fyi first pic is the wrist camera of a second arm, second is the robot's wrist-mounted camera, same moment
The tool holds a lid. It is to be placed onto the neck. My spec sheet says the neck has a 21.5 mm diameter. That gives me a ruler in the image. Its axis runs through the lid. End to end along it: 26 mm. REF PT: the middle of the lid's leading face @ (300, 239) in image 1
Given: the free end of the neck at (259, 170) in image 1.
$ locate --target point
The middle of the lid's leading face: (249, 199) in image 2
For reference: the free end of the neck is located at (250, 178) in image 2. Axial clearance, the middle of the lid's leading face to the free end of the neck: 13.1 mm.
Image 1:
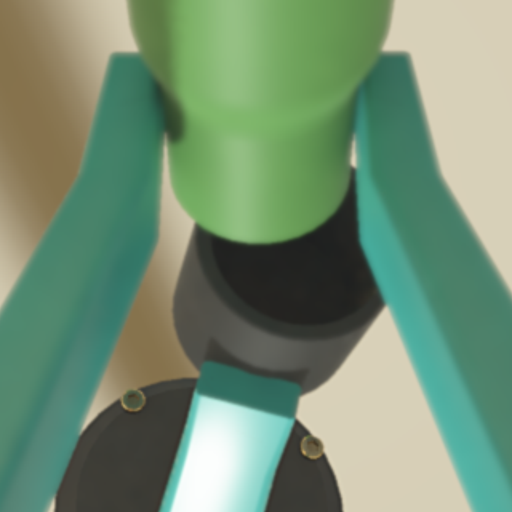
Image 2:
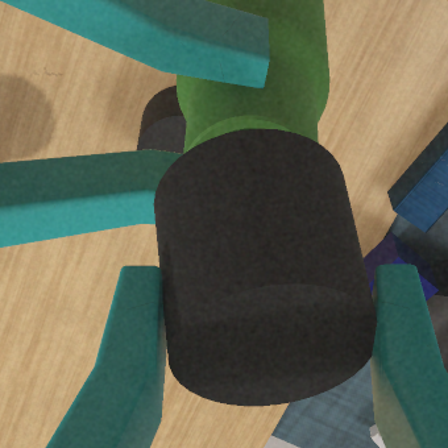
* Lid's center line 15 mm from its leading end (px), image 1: (278, 283)
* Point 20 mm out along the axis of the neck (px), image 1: (258, 262)
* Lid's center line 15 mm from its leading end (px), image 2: (263, 283)
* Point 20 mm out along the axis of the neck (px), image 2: (248, 260)
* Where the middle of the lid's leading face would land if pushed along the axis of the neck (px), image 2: (250, 148)
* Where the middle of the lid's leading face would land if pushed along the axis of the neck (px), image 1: (304, 177)

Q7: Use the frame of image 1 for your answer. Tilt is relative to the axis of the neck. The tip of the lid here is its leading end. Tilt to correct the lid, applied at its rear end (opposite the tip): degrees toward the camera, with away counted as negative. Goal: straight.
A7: 9°

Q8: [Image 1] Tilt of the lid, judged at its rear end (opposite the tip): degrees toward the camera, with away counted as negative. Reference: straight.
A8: -9°

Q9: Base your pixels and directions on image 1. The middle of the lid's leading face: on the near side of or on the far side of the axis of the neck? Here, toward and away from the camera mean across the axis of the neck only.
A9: Near side

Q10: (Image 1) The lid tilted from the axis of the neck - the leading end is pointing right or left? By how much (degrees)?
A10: 10° right

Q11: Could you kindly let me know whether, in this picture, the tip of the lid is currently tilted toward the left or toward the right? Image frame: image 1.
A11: The tip is tilted toward the right.

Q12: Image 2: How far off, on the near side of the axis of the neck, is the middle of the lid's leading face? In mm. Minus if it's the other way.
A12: 5

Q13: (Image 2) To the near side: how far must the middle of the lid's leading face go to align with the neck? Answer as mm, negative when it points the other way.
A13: -5
